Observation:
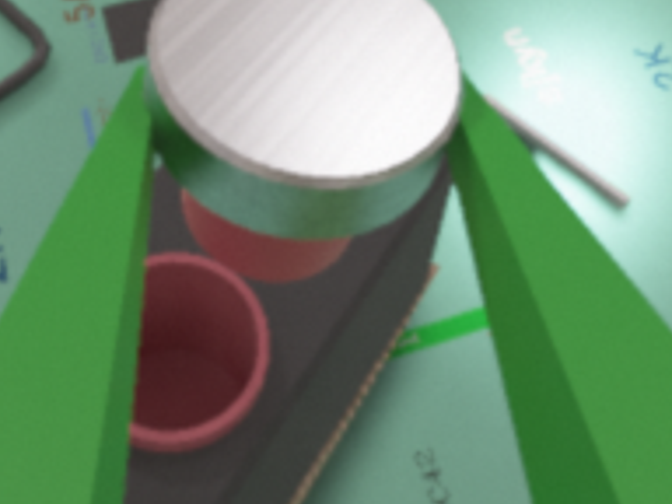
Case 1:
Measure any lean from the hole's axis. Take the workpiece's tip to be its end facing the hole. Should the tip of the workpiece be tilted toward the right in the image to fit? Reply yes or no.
yes
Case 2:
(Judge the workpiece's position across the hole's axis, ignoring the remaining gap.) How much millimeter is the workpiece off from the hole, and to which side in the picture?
13 mm to the right
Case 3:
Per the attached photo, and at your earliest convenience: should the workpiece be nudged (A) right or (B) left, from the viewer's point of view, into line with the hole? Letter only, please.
B
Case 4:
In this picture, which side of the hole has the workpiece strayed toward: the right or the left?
It has strayed toward the right.
